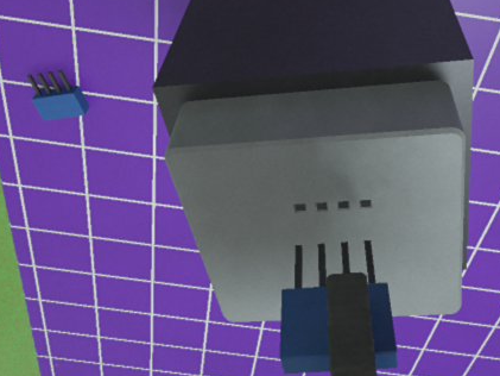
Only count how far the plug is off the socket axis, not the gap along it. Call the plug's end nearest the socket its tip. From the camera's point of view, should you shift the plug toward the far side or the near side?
The near side
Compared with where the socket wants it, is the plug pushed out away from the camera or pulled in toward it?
Pushed out
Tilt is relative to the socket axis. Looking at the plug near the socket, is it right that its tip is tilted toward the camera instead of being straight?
Yes
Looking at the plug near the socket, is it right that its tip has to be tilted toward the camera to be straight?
No
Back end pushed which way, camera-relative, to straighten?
Toward the camera.
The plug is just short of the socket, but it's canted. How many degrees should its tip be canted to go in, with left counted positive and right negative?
-2°
